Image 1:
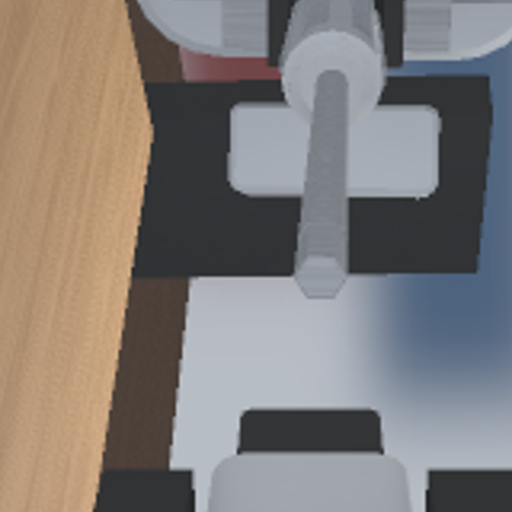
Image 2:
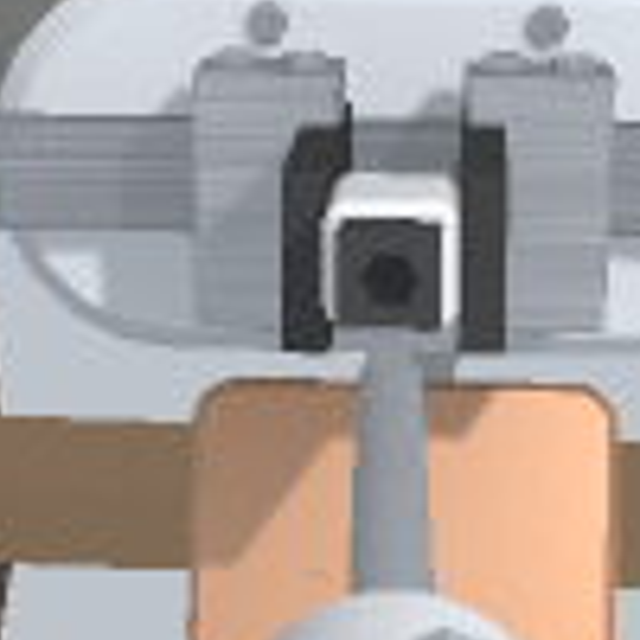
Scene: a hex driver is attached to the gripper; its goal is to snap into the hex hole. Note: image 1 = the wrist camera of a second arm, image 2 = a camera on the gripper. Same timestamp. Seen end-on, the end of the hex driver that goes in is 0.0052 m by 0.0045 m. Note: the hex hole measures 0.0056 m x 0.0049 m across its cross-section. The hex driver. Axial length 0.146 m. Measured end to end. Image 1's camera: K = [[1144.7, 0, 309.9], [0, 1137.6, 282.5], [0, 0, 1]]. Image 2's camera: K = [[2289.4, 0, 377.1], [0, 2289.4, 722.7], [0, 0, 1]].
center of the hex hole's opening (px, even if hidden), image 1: [310, 462]
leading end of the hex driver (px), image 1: [320, 279]
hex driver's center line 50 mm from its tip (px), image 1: [329, 135]
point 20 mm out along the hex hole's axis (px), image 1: [310, 336]
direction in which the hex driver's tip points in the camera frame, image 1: [-0.03, 0.40, -0.92]
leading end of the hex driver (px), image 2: [389, 374]
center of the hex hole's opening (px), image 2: [388, 282]
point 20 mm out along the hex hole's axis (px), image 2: [381, 332]
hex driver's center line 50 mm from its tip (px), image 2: [391, 554]
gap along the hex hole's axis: 29.8 mm
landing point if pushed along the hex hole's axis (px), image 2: [398, 294]
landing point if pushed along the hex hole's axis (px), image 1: [323, 449]

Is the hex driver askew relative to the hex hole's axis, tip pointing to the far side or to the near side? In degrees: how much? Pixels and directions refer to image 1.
near side, 2°

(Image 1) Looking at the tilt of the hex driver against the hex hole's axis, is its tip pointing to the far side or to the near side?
near side
